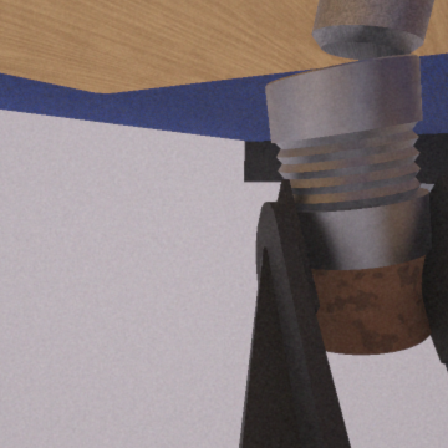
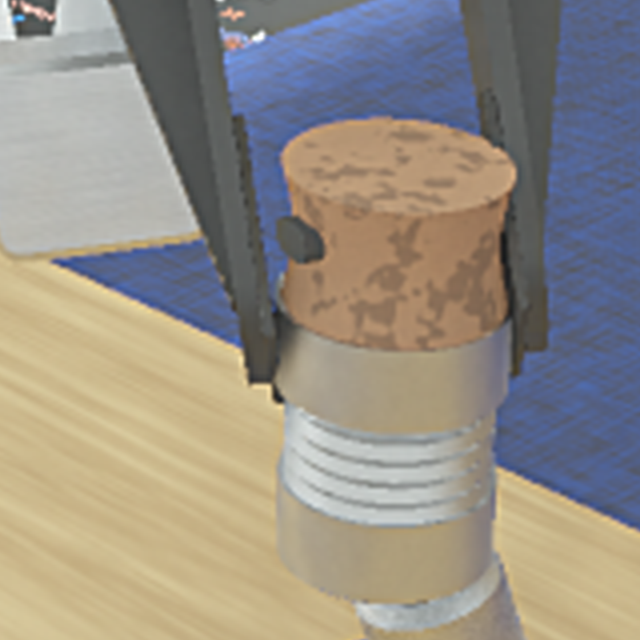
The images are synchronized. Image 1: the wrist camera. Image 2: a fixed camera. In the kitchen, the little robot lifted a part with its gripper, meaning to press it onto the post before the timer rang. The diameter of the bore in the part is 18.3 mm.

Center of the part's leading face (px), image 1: (338, 72)
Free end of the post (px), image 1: (362, 52)
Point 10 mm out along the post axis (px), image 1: (348, 112)
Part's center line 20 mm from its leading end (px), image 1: (347, 188)
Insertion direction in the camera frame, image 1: [0.16, -0.96, -0.22]
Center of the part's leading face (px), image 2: (385, 548)
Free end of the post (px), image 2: (423, 568)
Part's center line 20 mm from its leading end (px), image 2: (391, 392)
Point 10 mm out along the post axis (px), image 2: (400, 498)
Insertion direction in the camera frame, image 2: [0.19, 0.74, 0.65]
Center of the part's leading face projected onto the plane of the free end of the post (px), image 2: (394, 575)
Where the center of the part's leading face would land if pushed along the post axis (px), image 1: (343, 48)

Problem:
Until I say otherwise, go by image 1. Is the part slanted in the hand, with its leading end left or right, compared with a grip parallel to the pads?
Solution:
Left

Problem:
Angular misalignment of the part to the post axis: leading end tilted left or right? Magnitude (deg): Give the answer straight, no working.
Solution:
17.3° left

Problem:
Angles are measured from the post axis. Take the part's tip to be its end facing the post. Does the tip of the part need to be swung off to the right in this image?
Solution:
Yes.

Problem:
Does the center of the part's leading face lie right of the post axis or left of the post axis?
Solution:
Left

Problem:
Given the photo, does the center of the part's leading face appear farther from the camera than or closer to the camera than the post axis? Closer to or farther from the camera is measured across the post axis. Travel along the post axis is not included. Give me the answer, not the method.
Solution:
Closer

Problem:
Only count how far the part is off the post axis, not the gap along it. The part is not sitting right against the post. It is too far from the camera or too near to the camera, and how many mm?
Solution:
Too near to the camera, by 1 mm.
